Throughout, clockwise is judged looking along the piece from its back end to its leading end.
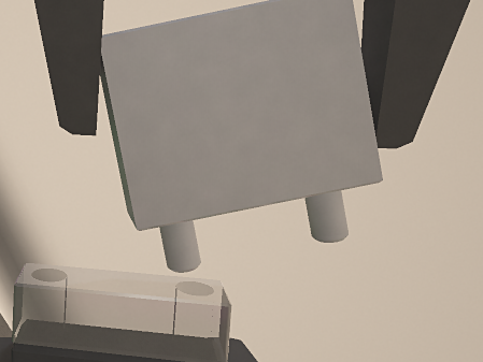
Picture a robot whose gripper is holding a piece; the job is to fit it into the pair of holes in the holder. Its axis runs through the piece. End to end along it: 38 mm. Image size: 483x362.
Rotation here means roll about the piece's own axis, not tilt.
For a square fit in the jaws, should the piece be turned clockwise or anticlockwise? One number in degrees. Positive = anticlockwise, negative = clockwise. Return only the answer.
0
